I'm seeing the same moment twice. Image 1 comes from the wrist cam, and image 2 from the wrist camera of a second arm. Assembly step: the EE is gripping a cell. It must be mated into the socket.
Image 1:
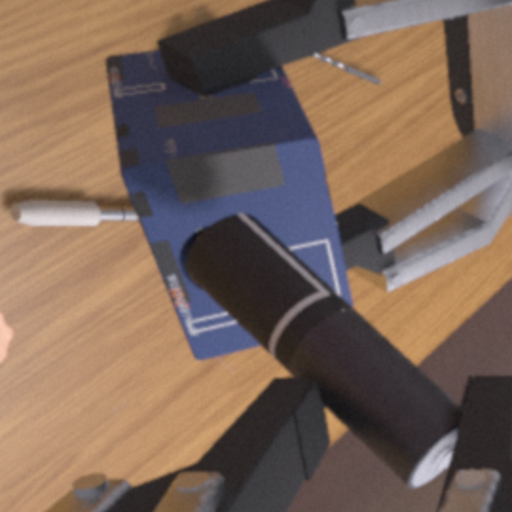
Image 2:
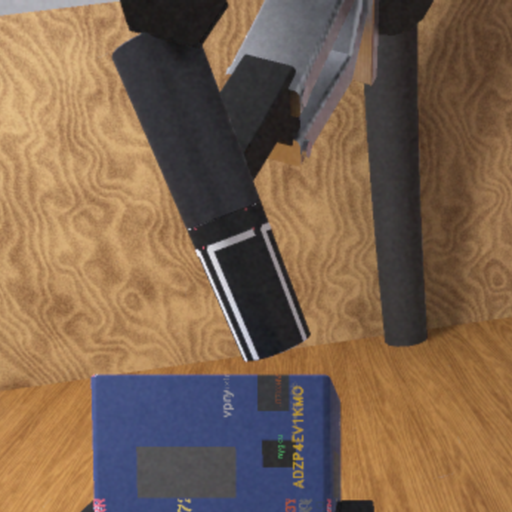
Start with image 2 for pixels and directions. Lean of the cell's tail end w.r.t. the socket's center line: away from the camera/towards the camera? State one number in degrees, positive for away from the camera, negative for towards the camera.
-23
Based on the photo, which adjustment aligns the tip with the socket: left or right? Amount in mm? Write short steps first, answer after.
Tip at (277, 347), socket at (238, 394)
Gap along the axis ≈ 11.4 mm
Pushed straight in, it lands at (277, 393)
Its miss has a component of 39.2 px right
Scale that way ≈ 4.0 px/mm
Offset = 39.2 / 4.0 = 9.8 mm
So: Left, 9.8 mm
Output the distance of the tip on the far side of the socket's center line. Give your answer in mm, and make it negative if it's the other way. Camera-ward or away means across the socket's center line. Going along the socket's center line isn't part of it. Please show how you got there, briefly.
Image 2: tip at (277, 347), socket at (238, 394)
Image 1: tip at (224, 248), socket at (225, 259)
Let g be the gap along the axis, d the offset away from image 2's camera, and s the offset to the right in image 2
s ≈ 9.8 mm
In image 2 it looks 11.8 mm out along the axis: 0.99 g - 0.16 d = 11.8
In image 1 it looks 0.4 mm across the axis (right is positive): -0.97 d - 0.23 s = 0.4
Solving: g = 11.5 mm, d = -2.7 mm
So: -2.7
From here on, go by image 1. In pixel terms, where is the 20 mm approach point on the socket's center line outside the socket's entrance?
(239, 310)
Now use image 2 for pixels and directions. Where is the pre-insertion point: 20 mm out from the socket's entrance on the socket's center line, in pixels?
(237, 314)
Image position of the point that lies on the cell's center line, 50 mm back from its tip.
(186, 124)
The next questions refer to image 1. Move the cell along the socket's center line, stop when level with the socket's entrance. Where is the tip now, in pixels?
(216, 220)
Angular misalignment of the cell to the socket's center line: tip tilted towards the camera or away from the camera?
Towards
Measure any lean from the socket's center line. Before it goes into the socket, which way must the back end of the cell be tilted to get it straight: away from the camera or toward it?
The back end must be tilted 19° toward the camera.
